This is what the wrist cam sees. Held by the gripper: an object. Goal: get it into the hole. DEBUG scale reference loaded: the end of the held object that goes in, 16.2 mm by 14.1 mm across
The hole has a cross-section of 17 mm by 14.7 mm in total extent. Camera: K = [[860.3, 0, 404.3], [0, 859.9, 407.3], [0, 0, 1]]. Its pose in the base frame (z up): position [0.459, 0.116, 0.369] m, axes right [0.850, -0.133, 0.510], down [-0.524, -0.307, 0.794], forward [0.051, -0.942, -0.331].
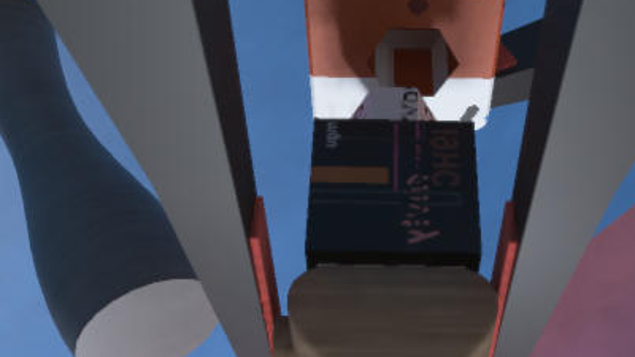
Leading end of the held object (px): (393, 116)
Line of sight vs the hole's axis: 39 deg
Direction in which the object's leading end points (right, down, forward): [0.00, -0.87, 0.50]
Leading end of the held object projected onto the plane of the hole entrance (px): (393, 96)

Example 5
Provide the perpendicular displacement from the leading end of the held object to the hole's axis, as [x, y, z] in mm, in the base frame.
[4.6, 6.5, 1.1]

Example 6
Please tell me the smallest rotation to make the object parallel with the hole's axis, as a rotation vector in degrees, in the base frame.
[1, 1, 0]

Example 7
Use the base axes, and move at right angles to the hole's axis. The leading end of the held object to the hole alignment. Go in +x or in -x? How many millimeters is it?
4.6 mm +x

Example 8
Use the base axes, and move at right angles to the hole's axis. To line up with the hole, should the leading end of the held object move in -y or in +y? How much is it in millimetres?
6.5 mm +y

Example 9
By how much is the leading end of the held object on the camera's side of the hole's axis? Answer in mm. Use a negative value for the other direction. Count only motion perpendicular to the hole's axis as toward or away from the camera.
-7.1

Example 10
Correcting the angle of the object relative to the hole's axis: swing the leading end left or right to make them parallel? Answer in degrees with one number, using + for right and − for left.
-1

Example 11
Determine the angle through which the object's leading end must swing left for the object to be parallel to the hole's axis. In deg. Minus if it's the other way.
1
